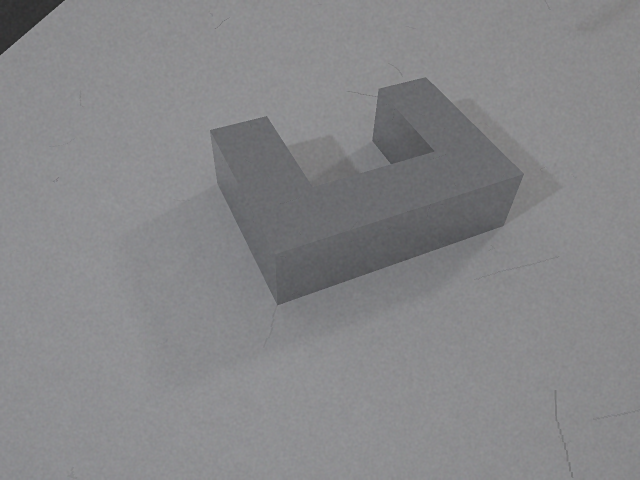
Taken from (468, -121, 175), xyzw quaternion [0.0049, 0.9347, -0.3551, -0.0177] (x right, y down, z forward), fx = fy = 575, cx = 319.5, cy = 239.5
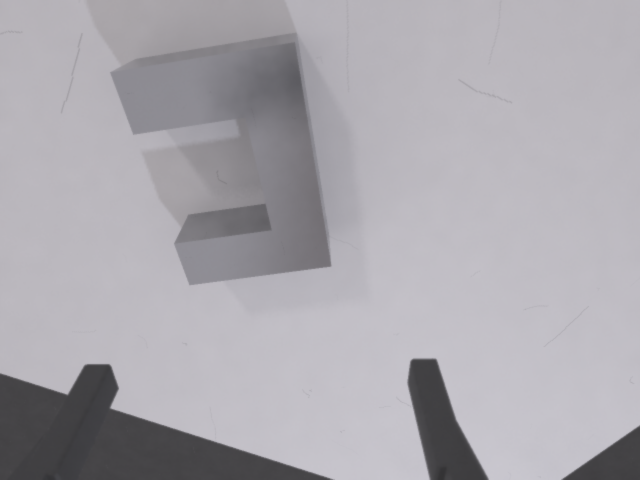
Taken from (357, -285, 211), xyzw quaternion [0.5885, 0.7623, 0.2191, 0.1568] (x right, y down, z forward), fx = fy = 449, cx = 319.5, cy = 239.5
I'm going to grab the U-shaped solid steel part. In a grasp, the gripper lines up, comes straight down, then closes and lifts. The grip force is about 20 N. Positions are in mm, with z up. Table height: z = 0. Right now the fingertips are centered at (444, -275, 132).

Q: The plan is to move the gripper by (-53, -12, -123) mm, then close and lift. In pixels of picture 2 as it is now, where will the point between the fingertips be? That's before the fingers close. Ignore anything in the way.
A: (285, 57)

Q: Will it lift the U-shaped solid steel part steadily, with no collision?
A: No
